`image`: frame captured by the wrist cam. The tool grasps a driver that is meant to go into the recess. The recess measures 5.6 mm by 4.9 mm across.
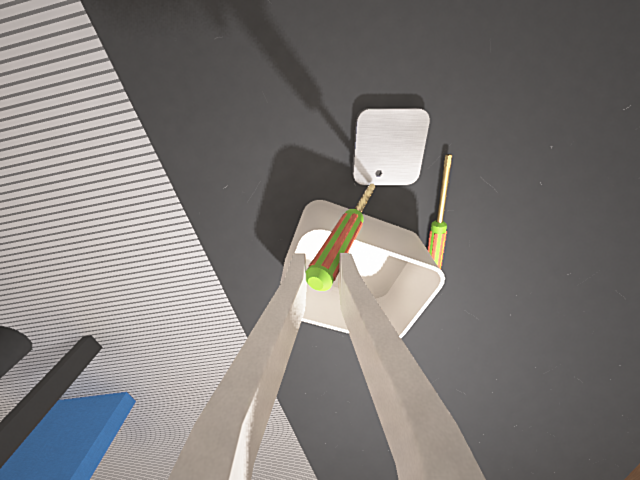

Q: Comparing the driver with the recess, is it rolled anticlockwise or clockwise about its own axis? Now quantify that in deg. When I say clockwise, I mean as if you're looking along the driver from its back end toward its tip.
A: Unclear from this view: somewhere between 27.0° clockwise and 10.0° anticlockwise. I'd look again from closer, or from another side.
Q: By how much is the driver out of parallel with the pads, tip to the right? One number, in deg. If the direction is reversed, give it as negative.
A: 20.4
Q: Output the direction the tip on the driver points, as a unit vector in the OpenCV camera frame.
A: [0.35, -0.49, 0.80]
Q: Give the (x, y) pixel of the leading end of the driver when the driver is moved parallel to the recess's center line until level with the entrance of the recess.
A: [371, 184]
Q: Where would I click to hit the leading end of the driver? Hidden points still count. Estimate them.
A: [372, 186]
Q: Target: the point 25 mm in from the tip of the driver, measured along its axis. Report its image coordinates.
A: [366, 196]
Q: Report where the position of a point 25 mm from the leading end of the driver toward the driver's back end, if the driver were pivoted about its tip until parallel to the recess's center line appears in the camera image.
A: [377, 196]
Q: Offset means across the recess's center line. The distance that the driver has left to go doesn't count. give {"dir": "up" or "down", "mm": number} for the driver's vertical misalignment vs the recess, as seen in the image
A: {"dir": "down", "mm": 9}
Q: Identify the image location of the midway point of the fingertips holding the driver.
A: [322, 269]
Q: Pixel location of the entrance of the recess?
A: [378, 173]
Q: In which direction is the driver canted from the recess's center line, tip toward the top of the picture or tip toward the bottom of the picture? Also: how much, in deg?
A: 1.5° up
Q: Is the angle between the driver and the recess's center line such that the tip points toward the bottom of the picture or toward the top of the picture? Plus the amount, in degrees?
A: 1.5° up
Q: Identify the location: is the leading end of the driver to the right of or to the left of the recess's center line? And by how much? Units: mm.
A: 5 mm left
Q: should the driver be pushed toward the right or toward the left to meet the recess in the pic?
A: toward the right
